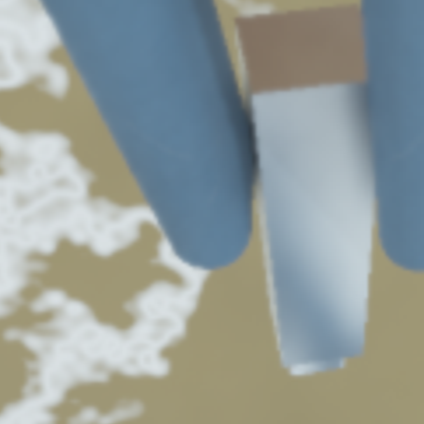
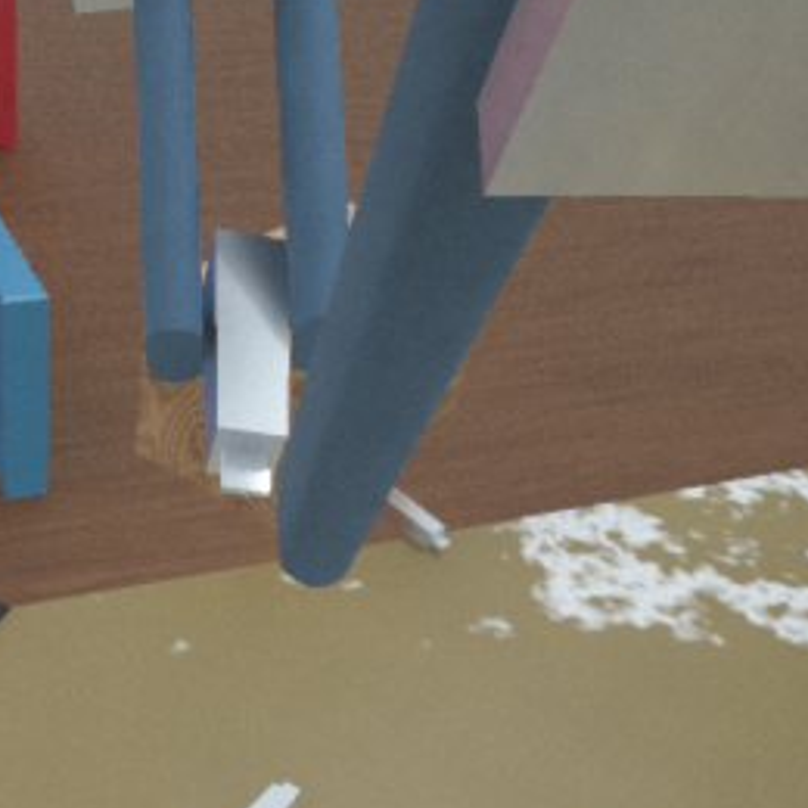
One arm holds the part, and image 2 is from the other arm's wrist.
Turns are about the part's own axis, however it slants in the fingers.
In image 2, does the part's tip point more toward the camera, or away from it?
Toward
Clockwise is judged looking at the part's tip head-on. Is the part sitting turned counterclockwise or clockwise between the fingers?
Clockwise
